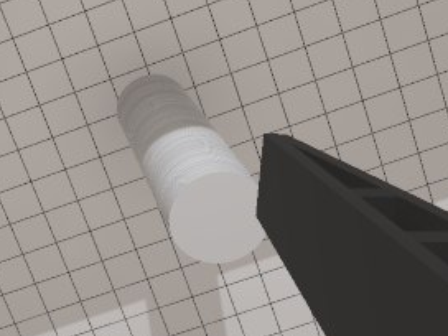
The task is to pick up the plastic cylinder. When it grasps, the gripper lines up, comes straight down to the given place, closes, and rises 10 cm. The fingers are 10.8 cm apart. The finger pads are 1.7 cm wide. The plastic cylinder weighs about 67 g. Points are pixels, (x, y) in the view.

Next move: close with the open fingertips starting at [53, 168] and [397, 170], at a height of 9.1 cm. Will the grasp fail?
Yes
